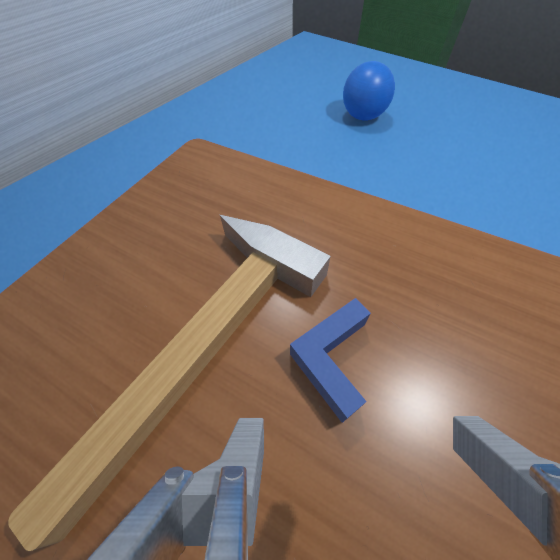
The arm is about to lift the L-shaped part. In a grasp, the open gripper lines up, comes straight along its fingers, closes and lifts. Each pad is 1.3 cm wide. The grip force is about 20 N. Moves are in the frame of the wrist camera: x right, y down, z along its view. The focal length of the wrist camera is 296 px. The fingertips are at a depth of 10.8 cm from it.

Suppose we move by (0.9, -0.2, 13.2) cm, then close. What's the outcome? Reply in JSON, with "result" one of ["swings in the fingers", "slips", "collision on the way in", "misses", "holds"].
{"result": "holds"}
